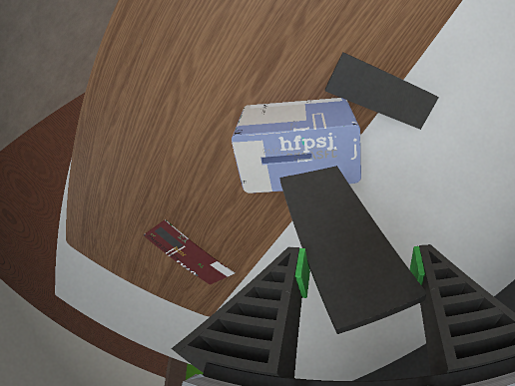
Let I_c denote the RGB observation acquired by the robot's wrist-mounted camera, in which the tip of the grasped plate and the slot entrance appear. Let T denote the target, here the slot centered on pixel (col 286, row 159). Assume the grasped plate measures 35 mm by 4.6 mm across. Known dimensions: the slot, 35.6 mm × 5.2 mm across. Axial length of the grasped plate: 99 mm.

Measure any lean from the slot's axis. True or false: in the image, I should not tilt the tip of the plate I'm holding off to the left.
True
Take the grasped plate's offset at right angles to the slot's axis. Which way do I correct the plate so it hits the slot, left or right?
left
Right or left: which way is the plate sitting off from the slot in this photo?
right
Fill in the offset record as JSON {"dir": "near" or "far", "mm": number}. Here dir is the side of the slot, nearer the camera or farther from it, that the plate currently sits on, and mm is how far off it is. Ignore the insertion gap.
{"dir": "near", "mm": 10.3}
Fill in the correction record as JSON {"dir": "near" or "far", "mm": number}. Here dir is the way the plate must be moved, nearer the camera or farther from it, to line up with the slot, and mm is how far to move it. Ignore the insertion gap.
{"dir": "far", "mm": 10.3}
